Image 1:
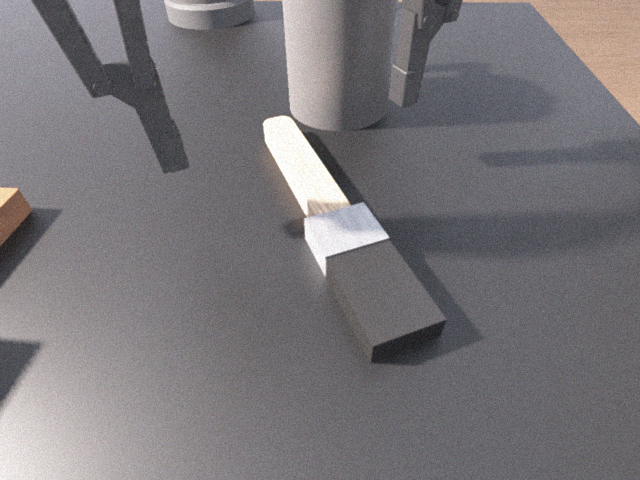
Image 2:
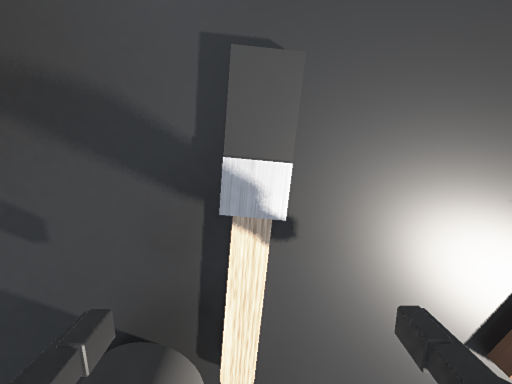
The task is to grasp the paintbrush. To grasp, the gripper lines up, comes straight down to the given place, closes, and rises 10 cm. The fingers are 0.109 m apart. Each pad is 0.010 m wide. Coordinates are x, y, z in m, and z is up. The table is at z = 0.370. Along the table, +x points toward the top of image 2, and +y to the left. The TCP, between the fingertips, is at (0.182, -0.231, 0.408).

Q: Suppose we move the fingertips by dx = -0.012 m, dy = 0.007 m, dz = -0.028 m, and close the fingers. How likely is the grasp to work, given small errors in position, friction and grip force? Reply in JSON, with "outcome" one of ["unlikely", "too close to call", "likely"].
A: {"outcome": "too close to call"}

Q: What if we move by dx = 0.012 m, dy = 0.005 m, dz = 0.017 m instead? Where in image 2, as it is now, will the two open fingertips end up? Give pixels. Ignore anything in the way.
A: (68, 325) and (412, 322)

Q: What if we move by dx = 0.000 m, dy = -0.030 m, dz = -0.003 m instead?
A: (193, 317) and (466, 314)

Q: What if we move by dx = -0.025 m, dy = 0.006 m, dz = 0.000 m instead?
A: (105, 376) and (373, 372)

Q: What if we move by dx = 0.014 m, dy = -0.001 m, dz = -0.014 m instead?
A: (129, 271) and (385, 268)

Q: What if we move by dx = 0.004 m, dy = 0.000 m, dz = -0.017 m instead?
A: (132, 289) and (376, 286)
